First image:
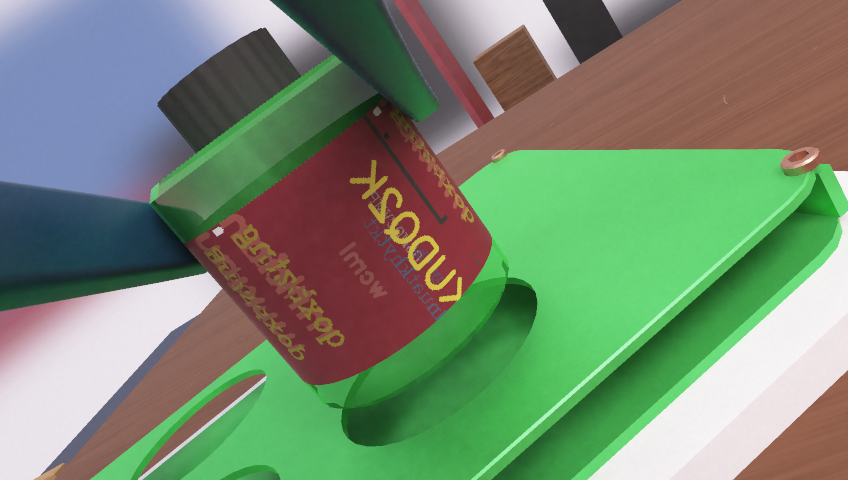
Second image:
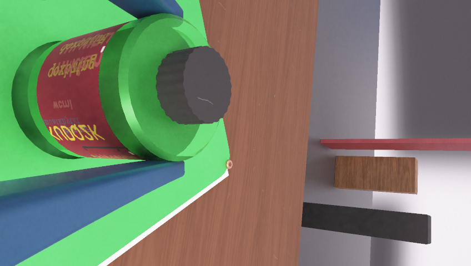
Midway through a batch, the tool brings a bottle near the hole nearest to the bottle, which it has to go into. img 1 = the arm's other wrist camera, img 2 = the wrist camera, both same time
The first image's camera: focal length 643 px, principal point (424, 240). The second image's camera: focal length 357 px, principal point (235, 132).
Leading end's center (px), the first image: (415, 327)
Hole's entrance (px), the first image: (435, 353)
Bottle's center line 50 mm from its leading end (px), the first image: (276, 149)
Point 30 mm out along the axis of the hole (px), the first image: (357, 253)
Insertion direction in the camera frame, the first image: [0.57, 0.77, 0.27]
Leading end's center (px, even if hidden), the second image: (86, 99)
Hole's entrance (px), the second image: (74, 100)
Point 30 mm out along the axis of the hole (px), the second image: (116, 95)
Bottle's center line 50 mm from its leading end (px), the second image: (166, 89)
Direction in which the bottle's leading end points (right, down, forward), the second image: [-0.83, 0.01, 0.56]
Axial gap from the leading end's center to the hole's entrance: 8 mm
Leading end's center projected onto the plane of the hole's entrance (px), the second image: (76, 100)
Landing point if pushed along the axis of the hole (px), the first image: (434, 352)
